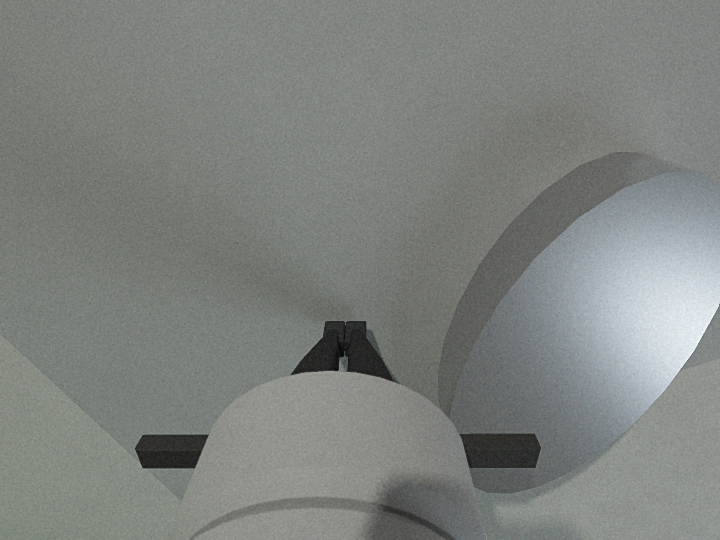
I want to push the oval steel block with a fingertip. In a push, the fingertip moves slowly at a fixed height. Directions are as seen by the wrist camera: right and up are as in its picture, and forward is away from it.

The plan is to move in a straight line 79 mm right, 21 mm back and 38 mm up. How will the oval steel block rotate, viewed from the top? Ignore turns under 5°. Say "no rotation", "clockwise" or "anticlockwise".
clockwise
